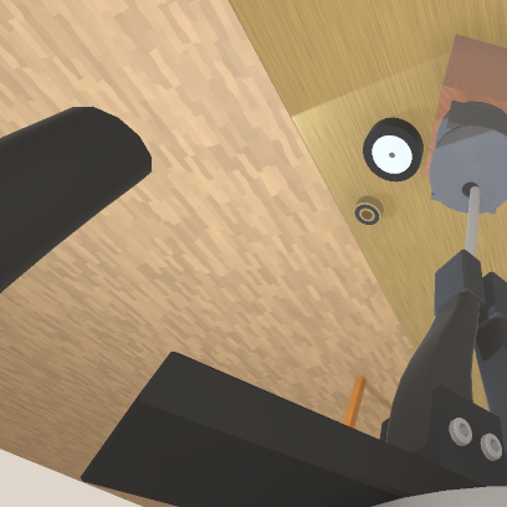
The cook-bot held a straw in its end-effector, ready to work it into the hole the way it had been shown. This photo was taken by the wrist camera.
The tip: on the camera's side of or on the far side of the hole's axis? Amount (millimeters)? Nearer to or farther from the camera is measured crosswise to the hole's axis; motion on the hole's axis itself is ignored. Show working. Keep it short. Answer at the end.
Tip at [475, 190], hole at [470, 189]
Gap along the axis ≈ 11.9 mm
Pushed straight in, it lands at [475, 178]
Its miss has a component of 12.0 px towards the camera
Scale that way ≈ 1.85 px/mm
Offset = 12.0 / 1.85 = 6.5 mm
Answer: Camera's side, 6.5 mm

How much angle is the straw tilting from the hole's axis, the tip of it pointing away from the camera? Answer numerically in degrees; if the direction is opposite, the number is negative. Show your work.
If it were straight, the straw would be seen about 30° from end-on
It's seen about 35° from end-on
Its tail end leans 35 - 30 = 5° away from the camera, so its tip points towards the camera
Answer: -5

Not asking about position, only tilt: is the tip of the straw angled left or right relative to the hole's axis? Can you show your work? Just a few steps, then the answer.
Tip at [475, 190]
30 mm back along its center line: [471, 234]
If it were straight, that would be at [474, 229]
The difference has a component of 2.0 px left
At about 2.51 px/mm, that's 2.0 / 2.51 = 0.8 mm
Its tail end leans asin(0.8 / 30) = 2° that way, so its tip points right
Answer: Right
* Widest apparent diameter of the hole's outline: 17 px
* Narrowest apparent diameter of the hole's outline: 15 px
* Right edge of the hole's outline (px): [479, 190]
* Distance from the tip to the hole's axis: 6.8 mm
